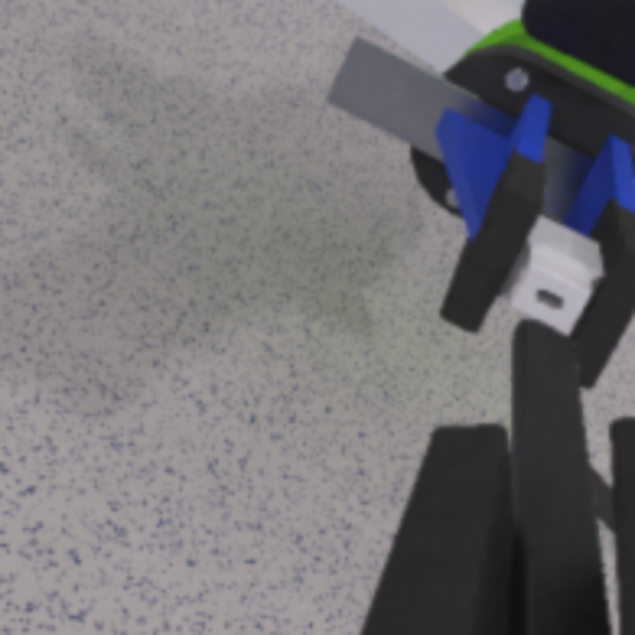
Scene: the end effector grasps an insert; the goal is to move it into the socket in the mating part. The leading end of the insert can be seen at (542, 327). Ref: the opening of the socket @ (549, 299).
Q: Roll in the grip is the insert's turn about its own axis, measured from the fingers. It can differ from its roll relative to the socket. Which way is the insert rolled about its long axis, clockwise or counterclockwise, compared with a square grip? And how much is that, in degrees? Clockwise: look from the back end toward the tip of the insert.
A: Can't tell exactly from this view: somewhere between 50.0° clockwise and 21.0° clockwise. I'd look again from closer, or from another side.

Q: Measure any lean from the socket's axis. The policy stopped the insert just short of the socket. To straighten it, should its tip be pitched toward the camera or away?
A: Its tip should be pitched away from the camera.

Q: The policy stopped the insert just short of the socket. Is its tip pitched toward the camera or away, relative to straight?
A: Its tip is pitched toward the camera.

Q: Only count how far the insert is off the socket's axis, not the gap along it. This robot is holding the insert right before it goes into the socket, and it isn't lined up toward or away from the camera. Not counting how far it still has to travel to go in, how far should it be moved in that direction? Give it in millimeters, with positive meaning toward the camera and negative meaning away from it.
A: +1 mm

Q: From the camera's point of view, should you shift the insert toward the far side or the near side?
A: The near side

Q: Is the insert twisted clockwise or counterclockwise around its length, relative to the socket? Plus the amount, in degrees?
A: Can't tell exactly from this view: probably between 15.0° clockwise and 14.0° counterclockwise. I'd look again from closer, or from another side.

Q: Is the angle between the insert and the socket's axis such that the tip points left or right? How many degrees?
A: left, 1.9°

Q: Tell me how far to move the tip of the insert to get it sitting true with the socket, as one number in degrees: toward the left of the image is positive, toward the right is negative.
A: -1.9°

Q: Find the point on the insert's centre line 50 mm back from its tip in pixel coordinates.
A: (555, 544)

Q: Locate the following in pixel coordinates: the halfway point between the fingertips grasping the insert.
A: (565, 539)

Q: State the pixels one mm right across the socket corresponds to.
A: 7.2

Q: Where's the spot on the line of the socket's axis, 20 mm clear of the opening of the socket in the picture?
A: (548, 347)

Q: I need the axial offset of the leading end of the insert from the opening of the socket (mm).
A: 10 mm

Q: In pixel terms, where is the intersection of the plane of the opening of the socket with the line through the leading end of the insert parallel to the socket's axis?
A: (543, 305)

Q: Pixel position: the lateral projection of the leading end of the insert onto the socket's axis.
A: (549, 321)

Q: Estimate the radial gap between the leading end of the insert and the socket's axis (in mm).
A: 1 mm
